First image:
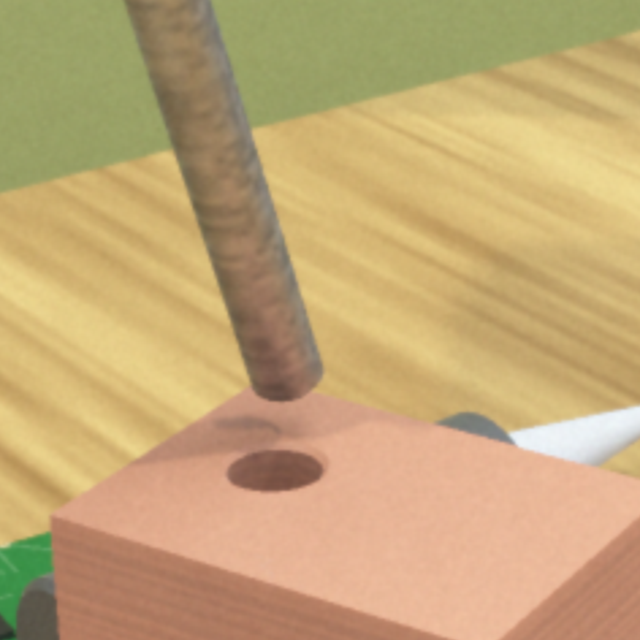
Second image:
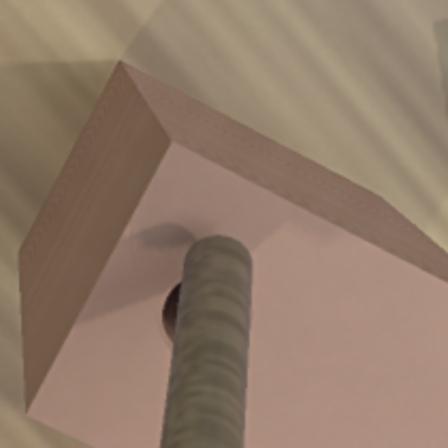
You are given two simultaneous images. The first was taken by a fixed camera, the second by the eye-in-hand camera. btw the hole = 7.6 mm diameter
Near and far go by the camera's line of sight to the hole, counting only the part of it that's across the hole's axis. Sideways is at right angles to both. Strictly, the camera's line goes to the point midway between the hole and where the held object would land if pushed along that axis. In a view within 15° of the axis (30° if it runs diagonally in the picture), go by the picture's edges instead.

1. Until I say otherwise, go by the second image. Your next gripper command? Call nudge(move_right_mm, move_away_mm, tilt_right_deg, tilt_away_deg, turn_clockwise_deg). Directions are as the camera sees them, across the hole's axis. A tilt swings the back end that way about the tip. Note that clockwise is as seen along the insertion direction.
nudge(-3.3, 5.2, 16, -10, 0)
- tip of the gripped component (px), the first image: [289, 382]
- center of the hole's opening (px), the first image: [274, 466]
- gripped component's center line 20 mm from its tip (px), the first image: [226, 185]
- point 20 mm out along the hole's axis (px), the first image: [265, 231]
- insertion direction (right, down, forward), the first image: [0.00, 0.90, 0.43]
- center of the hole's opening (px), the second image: [204, 316]
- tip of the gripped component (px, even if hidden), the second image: [218, 261]
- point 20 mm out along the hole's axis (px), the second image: [238, 388]
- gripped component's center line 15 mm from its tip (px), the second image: [210, 356]
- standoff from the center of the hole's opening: 4.4 mm
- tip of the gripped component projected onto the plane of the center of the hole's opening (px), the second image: [212, 249]
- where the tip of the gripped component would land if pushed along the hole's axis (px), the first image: [291, 431]
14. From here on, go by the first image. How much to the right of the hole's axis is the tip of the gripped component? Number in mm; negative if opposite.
1.4
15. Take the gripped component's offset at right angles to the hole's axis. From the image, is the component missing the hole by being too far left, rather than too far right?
No
